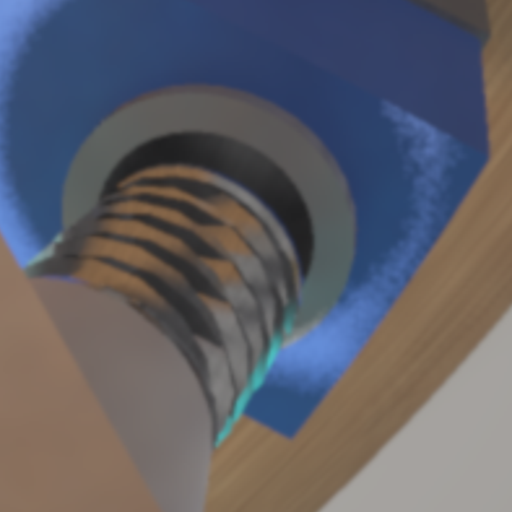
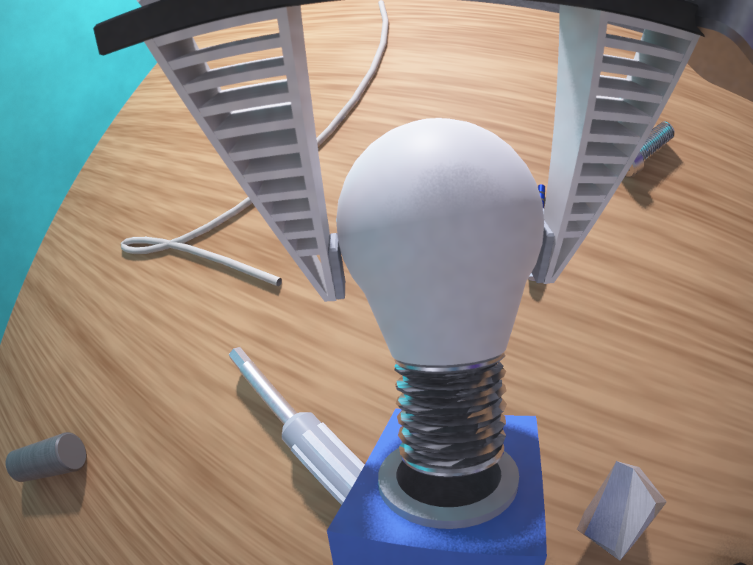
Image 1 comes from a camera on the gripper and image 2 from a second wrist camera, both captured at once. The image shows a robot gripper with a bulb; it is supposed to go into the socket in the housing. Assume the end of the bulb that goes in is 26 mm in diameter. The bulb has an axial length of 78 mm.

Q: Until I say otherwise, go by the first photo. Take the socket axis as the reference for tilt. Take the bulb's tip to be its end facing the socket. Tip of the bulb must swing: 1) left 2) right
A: 1

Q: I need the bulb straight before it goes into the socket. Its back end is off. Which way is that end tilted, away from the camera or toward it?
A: Away from the camera.

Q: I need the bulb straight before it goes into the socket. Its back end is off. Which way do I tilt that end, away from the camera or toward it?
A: Toward the camera.

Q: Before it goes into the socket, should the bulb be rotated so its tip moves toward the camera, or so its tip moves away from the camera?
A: It should be rotated so its tip moves away from the camera.

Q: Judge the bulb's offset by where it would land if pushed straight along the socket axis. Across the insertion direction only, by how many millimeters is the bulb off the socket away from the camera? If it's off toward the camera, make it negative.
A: -0.8 mm

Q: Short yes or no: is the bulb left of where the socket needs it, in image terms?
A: No

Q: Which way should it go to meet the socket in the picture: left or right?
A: Left

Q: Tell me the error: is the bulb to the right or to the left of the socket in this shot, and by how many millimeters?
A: To the right, 1.0 millimeters
